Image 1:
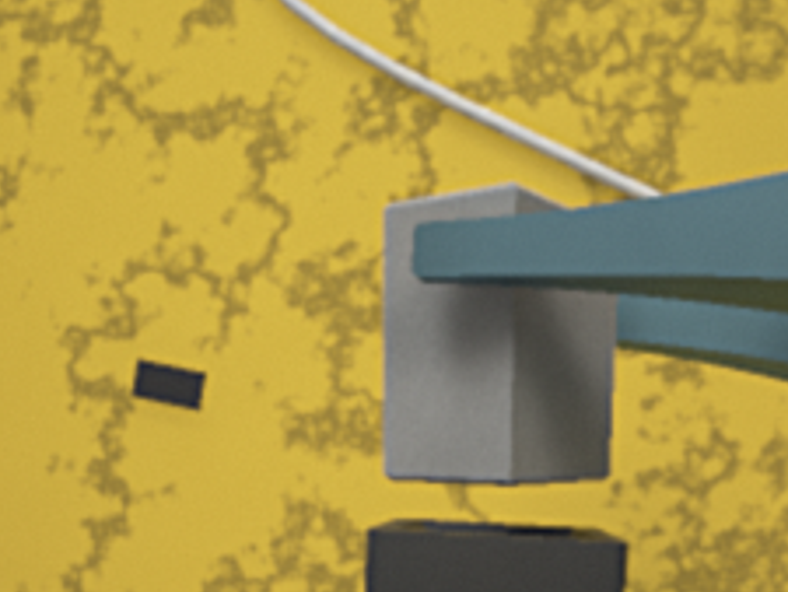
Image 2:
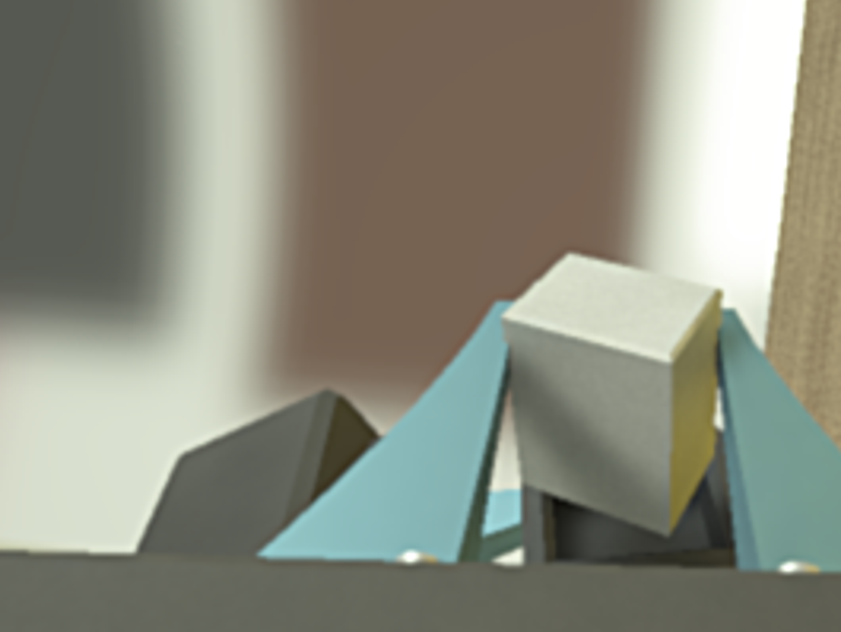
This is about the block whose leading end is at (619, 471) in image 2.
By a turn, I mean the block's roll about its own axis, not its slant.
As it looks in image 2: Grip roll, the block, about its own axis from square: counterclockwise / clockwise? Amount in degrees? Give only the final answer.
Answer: clockwise, 25°
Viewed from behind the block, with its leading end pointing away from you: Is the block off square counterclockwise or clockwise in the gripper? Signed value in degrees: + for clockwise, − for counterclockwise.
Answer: 25
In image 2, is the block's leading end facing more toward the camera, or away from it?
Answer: away
